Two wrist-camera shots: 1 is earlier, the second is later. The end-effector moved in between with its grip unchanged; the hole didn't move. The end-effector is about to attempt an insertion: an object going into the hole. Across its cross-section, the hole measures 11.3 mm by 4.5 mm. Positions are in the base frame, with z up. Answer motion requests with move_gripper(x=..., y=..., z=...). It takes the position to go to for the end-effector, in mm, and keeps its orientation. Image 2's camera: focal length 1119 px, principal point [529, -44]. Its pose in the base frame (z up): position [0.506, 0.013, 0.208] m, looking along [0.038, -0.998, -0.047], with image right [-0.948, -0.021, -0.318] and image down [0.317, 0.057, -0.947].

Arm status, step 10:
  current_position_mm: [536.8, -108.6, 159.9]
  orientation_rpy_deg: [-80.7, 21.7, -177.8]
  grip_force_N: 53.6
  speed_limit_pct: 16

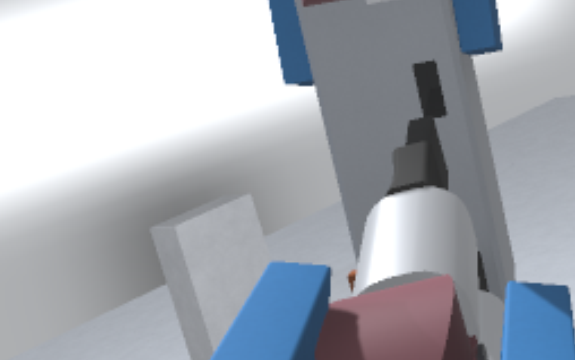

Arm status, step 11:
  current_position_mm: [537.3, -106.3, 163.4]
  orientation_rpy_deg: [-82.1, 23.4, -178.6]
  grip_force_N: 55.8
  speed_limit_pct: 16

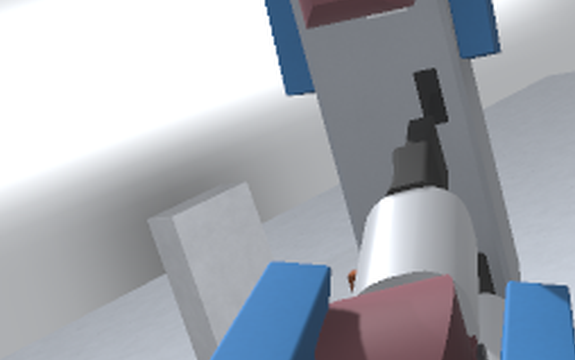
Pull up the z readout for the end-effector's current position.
163.4

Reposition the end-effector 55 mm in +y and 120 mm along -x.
move_gripper(x=417.3, y=-51.3, z=163.4)

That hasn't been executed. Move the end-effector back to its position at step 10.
move_gripper(x=536.8, y=-108.6, z=159.9)
